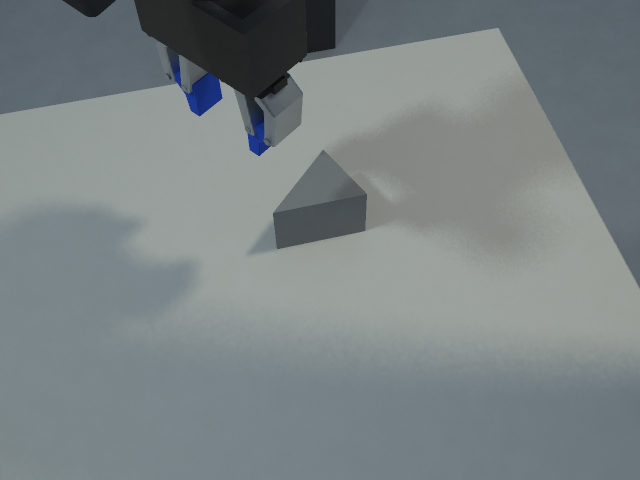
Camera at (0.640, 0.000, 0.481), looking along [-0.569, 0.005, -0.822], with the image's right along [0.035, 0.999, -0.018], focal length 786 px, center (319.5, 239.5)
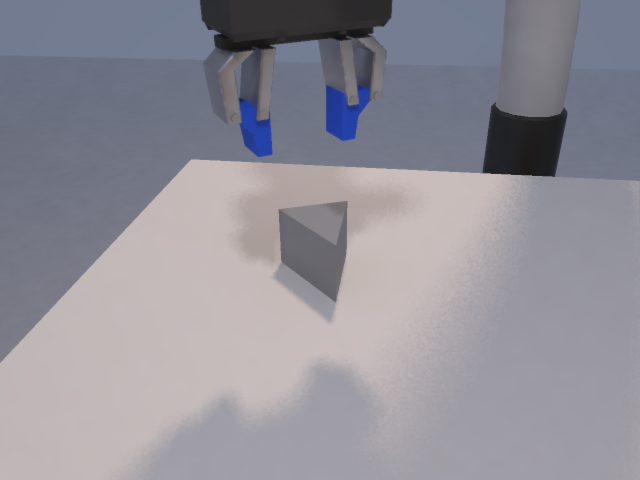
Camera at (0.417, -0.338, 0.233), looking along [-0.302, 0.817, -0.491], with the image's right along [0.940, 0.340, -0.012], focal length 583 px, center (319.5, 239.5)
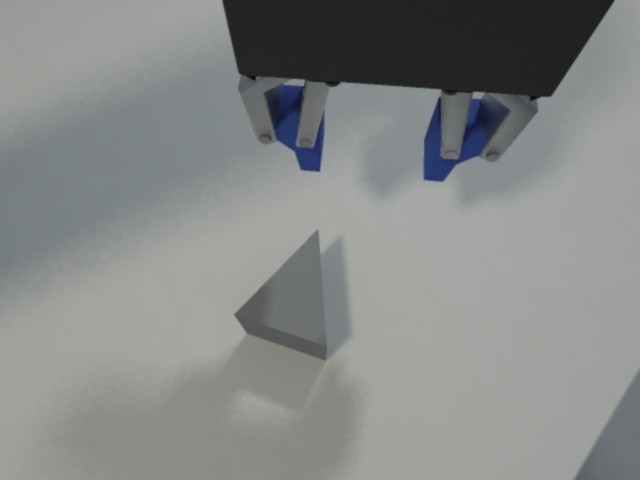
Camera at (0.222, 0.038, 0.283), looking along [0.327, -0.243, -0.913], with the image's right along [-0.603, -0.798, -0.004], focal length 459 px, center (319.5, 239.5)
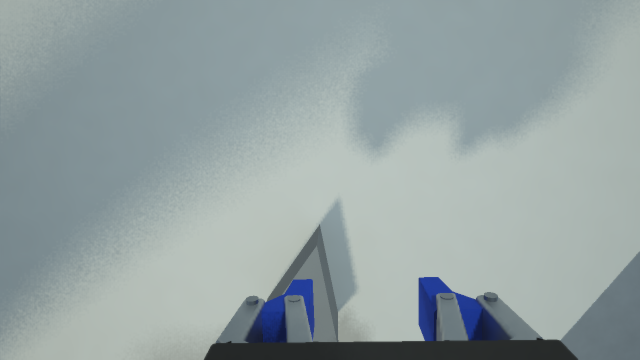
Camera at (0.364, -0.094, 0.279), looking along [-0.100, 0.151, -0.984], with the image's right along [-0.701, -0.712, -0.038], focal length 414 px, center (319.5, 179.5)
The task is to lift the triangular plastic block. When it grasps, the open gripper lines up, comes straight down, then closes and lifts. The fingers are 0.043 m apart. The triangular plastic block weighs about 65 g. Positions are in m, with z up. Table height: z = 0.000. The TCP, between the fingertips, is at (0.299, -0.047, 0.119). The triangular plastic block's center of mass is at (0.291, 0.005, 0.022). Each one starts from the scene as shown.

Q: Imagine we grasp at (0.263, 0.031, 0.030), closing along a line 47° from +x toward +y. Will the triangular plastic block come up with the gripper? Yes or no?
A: No

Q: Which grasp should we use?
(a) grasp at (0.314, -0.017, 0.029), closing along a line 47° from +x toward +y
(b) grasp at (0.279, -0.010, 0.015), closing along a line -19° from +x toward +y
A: (a)

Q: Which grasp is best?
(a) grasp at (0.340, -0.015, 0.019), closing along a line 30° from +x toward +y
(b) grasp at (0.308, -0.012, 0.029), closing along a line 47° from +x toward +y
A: (b)

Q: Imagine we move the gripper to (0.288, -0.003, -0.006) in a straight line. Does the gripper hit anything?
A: Yes.

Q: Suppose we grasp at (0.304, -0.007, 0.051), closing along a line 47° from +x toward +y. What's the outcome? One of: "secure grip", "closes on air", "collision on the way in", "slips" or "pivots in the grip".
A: closes on air

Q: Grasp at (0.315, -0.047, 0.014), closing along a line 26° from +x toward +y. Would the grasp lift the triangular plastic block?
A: No

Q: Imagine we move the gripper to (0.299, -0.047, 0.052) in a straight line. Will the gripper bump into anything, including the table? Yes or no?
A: No
